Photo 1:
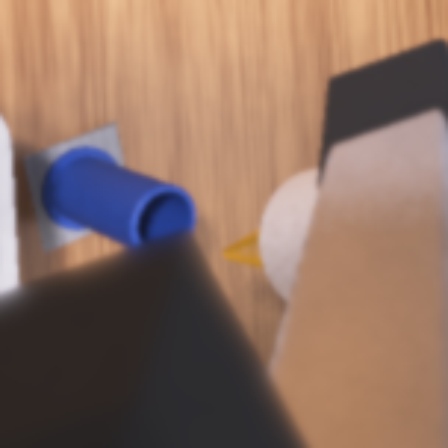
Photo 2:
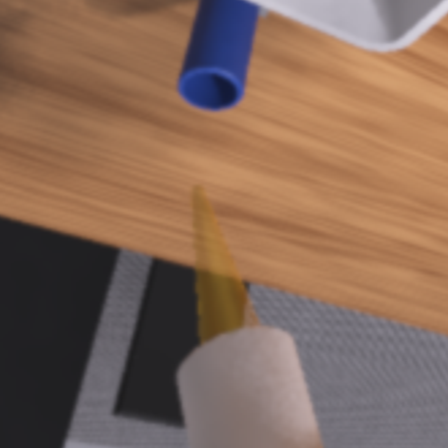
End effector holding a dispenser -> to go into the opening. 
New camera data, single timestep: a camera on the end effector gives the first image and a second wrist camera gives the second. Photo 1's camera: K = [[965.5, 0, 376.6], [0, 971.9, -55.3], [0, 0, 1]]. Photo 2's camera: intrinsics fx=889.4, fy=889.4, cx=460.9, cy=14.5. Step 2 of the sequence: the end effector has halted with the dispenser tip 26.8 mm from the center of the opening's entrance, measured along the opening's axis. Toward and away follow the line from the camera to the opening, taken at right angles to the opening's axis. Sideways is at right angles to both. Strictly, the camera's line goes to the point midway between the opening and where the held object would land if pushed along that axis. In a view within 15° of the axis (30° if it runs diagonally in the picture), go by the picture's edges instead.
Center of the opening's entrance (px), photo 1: (165, 222)
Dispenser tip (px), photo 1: (228, 253)
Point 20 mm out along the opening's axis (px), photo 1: (220, 245)
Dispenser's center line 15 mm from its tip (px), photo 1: (263, 248)
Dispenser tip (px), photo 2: (196, 188)
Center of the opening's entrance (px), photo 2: (210, 90)
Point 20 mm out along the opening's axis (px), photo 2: (193, 165)
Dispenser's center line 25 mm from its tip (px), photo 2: (222, 300)
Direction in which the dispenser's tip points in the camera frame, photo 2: [-0.37, -0.67, 0.64]
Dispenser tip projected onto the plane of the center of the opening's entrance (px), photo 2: (218, 85)
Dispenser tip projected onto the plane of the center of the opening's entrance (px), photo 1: (153, 221)
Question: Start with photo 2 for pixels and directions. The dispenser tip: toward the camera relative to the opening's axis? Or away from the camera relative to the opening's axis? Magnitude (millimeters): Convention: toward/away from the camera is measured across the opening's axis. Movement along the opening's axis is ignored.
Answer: 2.2 mm toward
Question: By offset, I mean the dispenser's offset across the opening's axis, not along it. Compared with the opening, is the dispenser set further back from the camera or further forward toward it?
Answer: Further forward
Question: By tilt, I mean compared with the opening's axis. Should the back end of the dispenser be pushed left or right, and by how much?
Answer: Left, 19.8°
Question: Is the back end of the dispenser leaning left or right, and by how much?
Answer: Right, 19.8°
